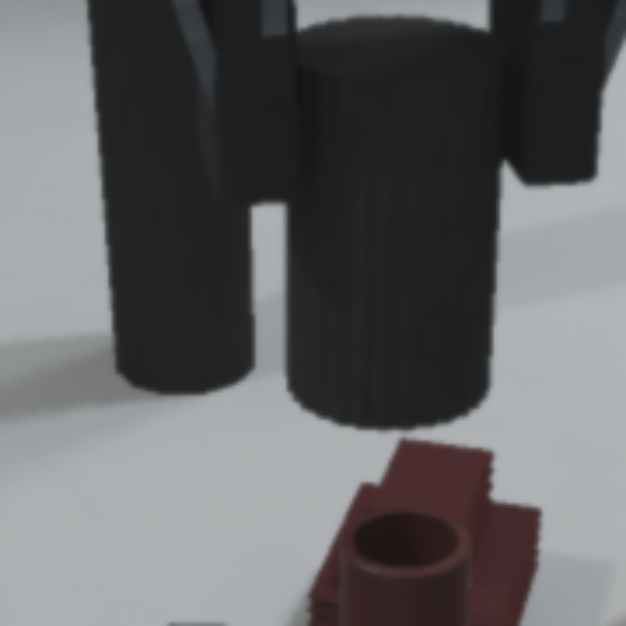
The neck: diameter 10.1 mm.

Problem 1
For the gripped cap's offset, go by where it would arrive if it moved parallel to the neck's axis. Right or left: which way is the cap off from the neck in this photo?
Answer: It's off to the left.

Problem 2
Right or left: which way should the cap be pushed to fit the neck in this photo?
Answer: It should be pushed to the right.

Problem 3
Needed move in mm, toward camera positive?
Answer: 7.2 mm

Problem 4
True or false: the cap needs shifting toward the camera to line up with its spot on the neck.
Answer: True
